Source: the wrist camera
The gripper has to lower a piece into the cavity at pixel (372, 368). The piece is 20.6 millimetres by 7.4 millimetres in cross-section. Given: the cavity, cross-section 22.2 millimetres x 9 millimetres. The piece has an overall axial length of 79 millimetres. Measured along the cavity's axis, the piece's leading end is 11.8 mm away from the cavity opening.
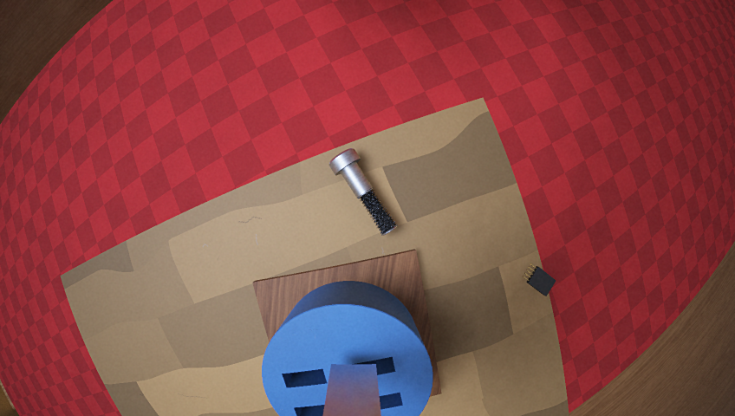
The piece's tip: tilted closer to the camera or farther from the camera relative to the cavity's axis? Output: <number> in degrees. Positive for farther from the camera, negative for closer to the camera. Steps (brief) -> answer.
If it were straight, the piece would be seen about 29° from end-on
It's seen about 32° from end-on
Its rear end leans 32 - 29 = 3° farther from the camera, so its tip points closer to the camera
Answer: -3
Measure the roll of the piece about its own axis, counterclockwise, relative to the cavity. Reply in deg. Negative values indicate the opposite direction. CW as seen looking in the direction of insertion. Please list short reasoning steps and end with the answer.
Across its tip, its midline runs from (331, 370) to (375, 370)
Matched to the cavity, that would run from (332, 374) to (375, 366)
So it's rolled about 12° clockwise
Answer: -12
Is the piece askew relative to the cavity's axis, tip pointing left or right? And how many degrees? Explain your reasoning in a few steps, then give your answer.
Tip at (353, 370)
30 mm back along its center line: (352, 410)
If it were straight, that would be at (351, 406)
The difference has a component of 1.3 px right
At about 2.65 px/mm, that's 1.3 / 2.65 = 0.5 mm
Its rear end leans asin(0.5 / 30) = 1° that way, so its tip points left
Answer: 1° left
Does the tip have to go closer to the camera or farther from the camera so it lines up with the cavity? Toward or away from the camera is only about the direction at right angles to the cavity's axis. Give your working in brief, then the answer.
Tip at (353, 370), cavity at (372, 368)
Gap along the axis ≈ 11.8 mm
Pushed straight in, it lands at (354, 359)
Its miss has a component of 8.5 px closer to the camera
Scale that way ≈ 1.71 px/mm
Offset = 8.5 / 1.71 = 5.0 mm
Answer: Farther
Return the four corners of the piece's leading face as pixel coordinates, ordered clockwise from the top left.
(331, 364), (376, 364), (375, 377), (331, 377)
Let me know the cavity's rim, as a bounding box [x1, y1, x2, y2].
[348, 356, 395, 379]
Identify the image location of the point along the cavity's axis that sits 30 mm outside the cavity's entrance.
(373, 400)
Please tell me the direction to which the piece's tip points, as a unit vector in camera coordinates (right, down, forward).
[-0.02, -0.05, 1.00]
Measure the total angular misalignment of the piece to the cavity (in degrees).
3
